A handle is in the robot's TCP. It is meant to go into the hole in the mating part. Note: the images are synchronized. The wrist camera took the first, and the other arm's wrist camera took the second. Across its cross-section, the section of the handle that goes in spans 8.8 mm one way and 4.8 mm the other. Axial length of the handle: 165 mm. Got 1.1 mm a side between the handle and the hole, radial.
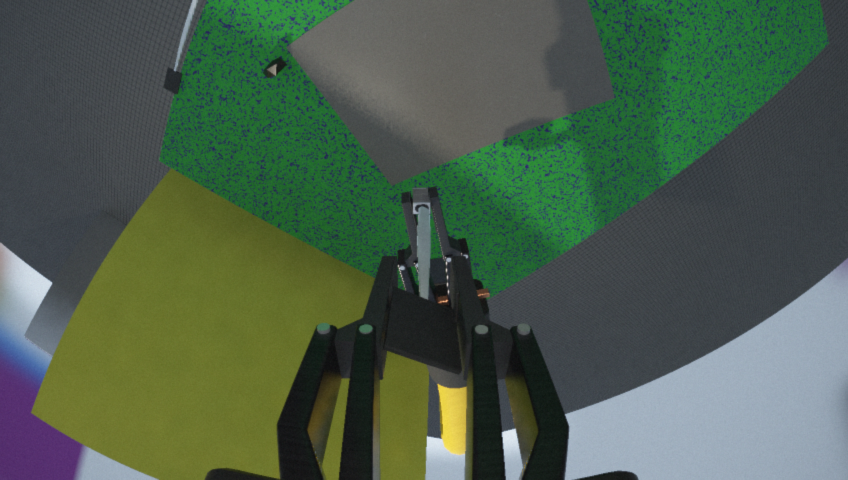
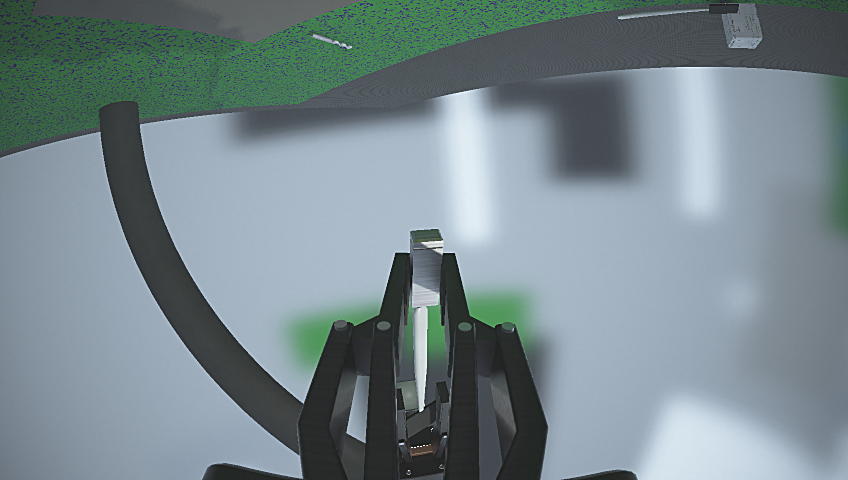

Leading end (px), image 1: (424, 209)
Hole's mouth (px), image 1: (421, 208)
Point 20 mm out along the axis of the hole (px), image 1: (423, 218)
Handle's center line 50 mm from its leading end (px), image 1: (424, 234)
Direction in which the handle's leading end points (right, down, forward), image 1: [0.02, -0.40, 0.91]
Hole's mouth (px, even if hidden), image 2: (423, 300)
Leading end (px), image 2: (419, 305)
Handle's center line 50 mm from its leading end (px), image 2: (420, 358)
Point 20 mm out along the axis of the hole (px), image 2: (421, 326)
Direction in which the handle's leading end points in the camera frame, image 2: [-0.02, -0.81, -0.58]
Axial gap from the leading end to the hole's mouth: 5 mm
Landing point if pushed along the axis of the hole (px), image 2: (420, 299)
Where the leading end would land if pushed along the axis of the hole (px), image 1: (423, 206)

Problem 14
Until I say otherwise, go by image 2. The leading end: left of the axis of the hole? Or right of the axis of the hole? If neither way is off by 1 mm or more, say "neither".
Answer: Left

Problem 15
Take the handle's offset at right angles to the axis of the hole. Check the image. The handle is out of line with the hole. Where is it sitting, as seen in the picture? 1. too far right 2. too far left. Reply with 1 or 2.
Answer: 2

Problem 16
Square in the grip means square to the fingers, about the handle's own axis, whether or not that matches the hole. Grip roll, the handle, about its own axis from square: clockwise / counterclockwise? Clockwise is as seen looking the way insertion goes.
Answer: Clockwise

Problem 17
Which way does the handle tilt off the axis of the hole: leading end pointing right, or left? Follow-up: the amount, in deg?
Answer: Left, 2 deg

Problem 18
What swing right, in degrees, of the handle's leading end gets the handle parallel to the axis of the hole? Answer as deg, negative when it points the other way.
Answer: 2

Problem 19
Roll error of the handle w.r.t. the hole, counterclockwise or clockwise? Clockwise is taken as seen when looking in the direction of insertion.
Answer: Clockwise

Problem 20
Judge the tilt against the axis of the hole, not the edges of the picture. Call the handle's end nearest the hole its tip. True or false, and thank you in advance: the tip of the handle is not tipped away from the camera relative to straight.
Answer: True

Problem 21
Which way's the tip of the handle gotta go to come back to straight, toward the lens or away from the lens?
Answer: Away
